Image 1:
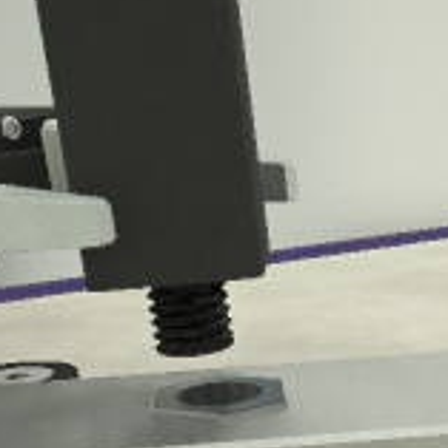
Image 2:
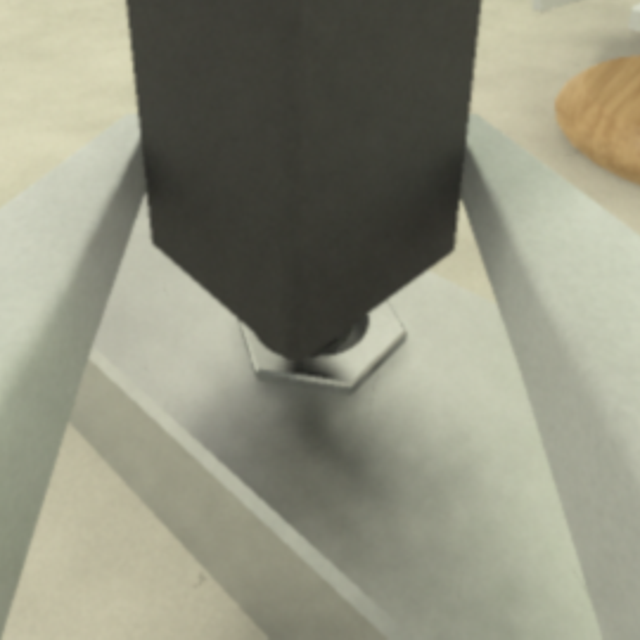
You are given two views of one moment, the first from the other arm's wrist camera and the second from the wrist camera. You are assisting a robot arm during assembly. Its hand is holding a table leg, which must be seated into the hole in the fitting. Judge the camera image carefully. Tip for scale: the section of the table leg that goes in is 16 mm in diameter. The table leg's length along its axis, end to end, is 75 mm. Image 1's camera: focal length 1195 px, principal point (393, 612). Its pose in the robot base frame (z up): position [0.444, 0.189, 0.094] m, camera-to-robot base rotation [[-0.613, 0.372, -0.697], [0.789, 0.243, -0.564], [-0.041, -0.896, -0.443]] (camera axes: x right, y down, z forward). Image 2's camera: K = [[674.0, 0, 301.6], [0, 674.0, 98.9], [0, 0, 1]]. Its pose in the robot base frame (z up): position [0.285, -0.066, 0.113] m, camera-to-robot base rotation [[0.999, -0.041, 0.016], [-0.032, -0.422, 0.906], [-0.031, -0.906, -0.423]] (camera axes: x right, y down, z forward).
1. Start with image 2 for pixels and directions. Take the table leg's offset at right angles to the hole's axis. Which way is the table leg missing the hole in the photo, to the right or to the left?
It's missing it to the left.
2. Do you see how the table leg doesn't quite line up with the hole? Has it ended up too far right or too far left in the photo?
It's ended up too far left.
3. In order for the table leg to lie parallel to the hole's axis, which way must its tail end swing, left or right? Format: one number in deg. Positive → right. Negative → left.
-2
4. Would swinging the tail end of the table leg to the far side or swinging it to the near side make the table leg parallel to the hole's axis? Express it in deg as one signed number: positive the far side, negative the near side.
1
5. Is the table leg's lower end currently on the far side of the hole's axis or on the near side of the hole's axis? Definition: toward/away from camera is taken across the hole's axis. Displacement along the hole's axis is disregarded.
Near side
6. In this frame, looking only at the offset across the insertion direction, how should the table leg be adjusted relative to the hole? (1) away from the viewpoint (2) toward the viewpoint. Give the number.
1
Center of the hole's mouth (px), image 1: (219, 393)
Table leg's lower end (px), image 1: (195, 347)
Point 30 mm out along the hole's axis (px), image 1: (201, 234)
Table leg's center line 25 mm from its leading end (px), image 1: (175, 216)
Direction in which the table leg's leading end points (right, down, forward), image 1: [0.07, 0.89, 0.45]
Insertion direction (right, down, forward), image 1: [0.04, 0.90, 0.44]
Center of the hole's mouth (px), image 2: (319, 318)
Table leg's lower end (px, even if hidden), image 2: (302, 322)
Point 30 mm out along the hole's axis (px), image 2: (315, 165)
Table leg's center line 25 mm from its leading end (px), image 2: (302, 184)
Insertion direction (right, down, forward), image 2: [0.03, 0.91, 0.42]
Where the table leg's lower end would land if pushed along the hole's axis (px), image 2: (303, 357)
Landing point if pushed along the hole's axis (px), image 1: (199, 383)
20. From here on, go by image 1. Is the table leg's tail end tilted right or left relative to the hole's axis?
Left
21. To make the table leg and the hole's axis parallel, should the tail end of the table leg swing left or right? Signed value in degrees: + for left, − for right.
-2
